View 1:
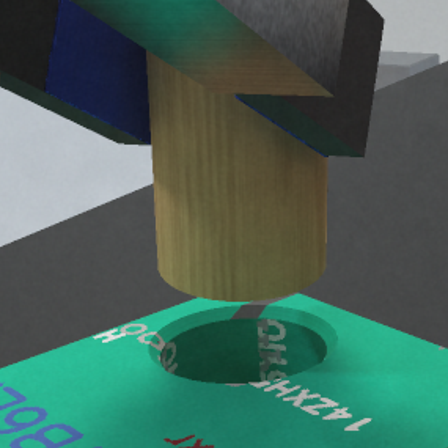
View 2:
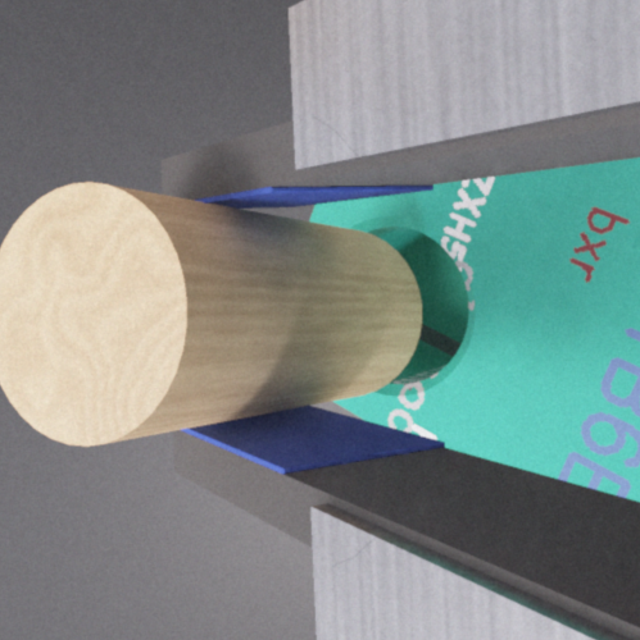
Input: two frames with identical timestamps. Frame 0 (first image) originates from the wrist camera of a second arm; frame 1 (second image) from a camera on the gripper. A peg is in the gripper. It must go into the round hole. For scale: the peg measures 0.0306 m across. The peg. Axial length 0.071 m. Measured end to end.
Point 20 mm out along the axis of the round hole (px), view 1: [235, 239]
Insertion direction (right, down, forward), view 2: [0.58, -0.02, 0.81]
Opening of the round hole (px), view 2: [388, 306]

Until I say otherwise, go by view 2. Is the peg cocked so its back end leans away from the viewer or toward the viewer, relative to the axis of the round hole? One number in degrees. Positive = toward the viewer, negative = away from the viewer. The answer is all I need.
5

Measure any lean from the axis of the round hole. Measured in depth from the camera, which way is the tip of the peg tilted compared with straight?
Away from the camera
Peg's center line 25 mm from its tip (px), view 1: [238, 132]
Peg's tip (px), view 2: [342, 312]
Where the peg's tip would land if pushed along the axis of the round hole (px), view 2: [380, 306]

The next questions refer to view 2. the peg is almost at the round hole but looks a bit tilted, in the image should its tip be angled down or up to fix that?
its tip should be angled up.

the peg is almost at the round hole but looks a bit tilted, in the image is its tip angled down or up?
its tip is angled down.
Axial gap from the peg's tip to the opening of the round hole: 15 mm
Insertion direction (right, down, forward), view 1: [0.09, 0.93, 0.35]
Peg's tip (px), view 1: [241, 262]
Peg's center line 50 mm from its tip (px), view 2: [184, 312]
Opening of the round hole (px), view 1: [242, 341]

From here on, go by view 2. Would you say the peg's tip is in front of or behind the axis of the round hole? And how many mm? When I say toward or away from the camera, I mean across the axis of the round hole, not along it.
Behind, 2 mm

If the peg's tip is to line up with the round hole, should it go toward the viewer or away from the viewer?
Toward
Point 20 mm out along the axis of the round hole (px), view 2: [337, 315]
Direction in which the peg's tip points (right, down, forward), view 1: [0.05, 0.89, 0.44]
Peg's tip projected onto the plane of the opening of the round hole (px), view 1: [246, 337]
